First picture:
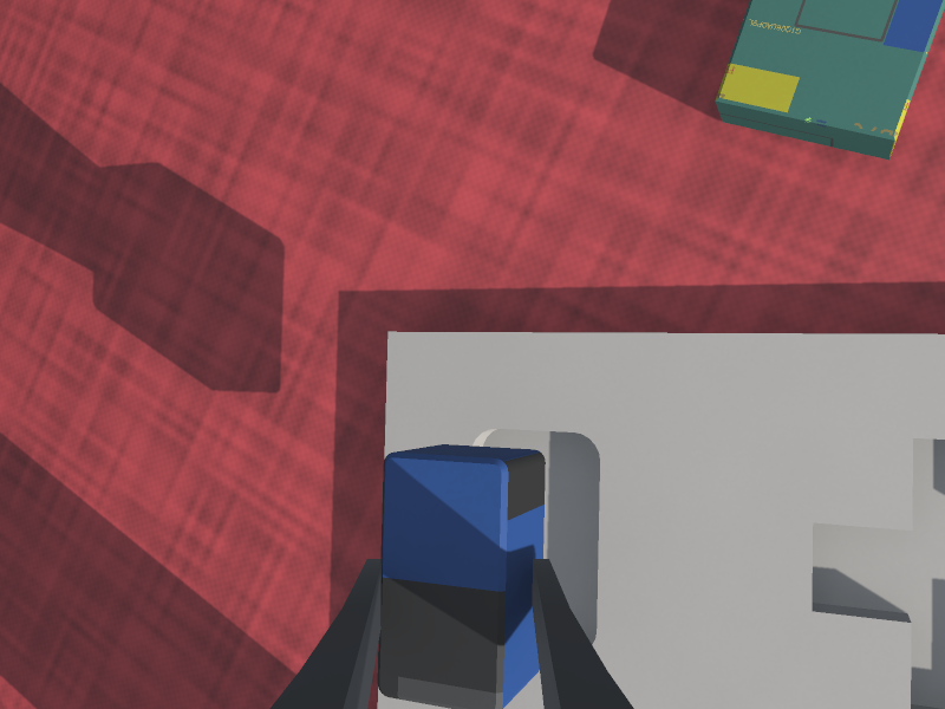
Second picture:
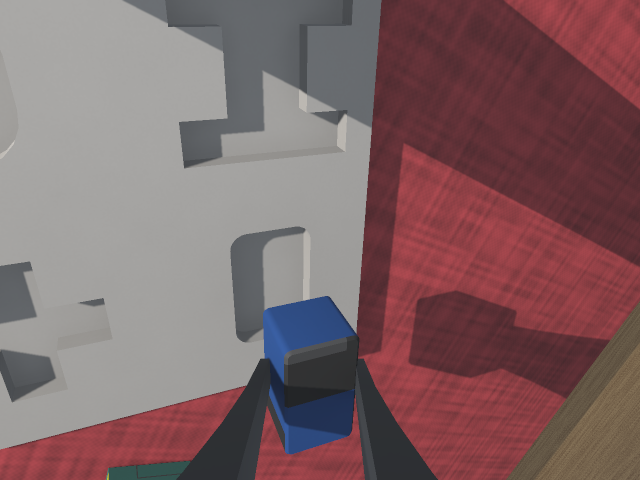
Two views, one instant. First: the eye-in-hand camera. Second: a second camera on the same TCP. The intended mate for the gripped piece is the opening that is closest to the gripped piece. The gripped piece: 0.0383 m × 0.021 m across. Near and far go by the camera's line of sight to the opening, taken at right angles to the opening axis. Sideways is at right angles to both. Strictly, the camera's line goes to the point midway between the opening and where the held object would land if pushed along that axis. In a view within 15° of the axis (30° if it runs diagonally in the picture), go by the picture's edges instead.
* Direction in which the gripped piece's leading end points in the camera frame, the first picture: [0.37, 0.04, 0.93]
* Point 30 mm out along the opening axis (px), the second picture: (300, 337)
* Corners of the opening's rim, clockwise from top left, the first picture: (471, 427), (600, 433), (596, 659), (466, 639)
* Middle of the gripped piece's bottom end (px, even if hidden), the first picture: (487, 556)
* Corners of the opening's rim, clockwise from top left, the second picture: (229, 236), (310, 224), (308, 329), (236, 345)
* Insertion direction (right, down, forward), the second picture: [-0.37, -0.45, 0.81]
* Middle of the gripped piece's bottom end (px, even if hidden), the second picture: (296, 351)

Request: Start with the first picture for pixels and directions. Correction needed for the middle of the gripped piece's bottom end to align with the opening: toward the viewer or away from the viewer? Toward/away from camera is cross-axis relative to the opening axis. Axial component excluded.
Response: Away

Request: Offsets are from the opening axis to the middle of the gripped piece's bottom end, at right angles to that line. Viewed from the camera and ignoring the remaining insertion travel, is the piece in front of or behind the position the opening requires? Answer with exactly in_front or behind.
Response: in_front

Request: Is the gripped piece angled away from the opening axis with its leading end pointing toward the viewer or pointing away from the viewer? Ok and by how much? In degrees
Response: 0 degrees

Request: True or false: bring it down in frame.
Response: True
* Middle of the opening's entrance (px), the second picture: (272, 287)
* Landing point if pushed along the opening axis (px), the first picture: (541, 527)
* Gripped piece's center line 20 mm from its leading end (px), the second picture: (321, 397)
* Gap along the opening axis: 33 mm
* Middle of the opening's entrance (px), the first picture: (531, 539)
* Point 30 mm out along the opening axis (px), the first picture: (480, 567)
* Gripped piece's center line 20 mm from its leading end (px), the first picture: (440, 580)
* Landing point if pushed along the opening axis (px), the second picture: (267, 294)

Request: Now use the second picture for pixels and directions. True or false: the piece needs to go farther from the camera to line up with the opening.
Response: False

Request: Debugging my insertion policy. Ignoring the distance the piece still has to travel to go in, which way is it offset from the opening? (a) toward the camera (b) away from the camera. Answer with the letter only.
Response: b
